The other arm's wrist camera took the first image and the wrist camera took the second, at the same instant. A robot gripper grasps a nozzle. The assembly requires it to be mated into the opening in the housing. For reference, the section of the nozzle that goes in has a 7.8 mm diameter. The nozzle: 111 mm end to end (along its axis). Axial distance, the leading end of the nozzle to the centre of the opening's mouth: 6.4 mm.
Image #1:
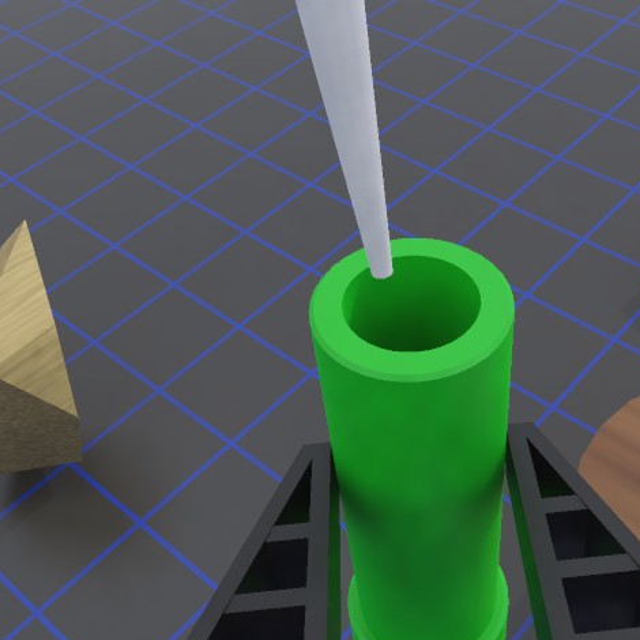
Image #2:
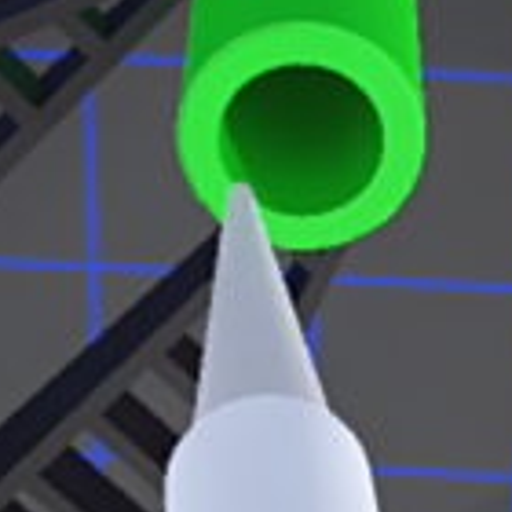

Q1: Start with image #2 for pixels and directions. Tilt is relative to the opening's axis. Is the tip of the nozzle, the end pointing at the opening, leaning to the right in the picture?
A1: No

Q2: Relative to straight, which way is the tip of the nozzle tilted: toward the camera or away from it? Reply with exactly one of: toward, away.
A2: away

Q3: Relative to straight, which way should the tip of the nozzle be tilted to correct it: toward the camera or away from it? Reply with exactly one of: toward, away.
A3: toward

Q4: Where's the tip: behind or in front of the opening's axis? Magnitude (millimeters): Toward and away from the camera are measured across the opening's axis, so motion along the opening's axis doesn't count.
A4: behind, 1 mm

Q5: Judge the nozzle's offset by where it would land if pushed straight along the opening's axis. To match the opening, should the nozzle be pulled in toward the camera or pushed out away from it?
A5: Pulled in
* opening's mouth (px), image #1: [411, 301]
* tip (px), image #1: [382, 272]
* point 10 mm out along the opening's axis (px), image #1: [405, 202]
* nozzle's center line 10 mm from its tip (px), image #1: [358, 147]
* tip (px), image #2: [239, 194]
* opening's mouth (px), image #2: [300, 141]
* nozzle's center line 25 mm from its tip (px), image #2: [251, 319]
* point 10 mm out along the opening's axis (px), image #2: [299, 208]
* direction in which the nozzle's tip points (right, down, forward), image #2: [-0.06, -0.43, 0.90]
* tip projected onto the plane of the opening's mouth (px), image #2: [242, 152]
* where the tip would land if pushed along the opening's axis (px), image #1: [387, 333]
